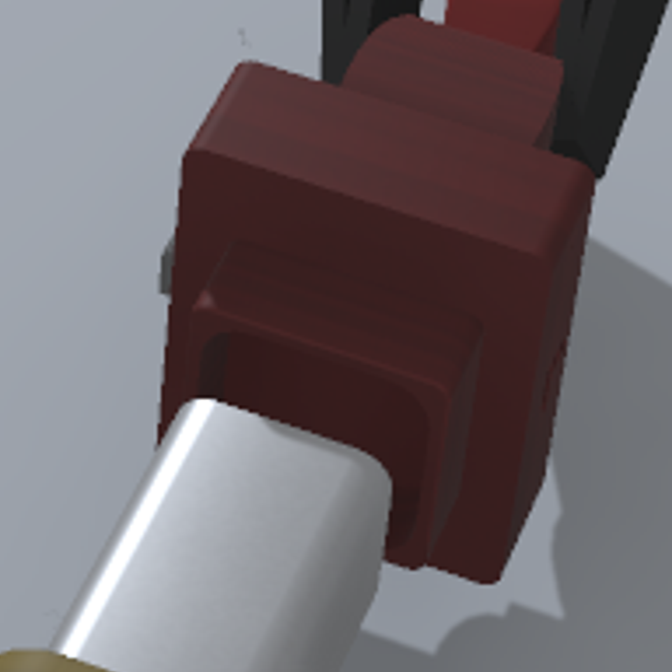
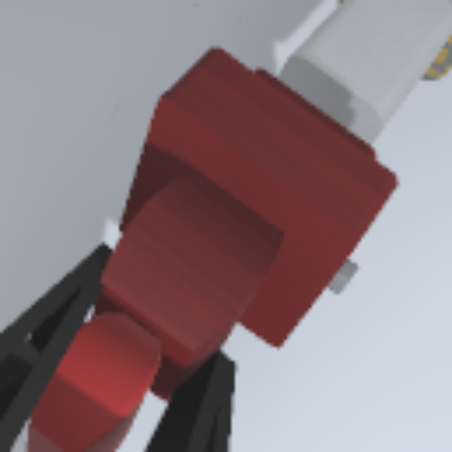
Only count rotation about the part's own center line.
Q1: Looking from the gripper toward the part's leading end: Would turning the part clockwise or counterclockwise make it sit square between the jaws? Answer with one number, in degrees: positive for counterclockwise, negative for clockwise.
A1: -19
